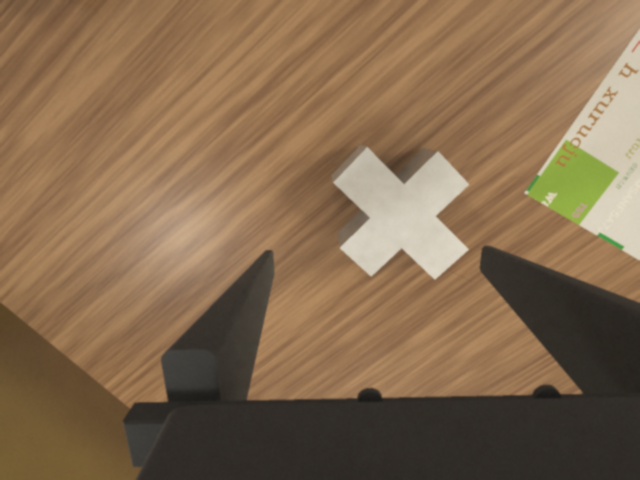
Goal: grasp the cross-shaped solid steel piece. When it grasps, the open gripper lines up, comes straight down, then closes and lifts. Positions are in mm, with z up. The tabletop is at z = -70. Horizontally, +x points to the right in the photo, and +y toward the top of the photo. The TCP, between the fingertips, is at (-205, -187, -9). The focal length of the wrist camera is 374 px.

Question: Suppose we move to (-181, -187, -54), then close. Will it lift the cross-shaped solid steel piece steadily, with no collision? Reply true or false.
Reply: true
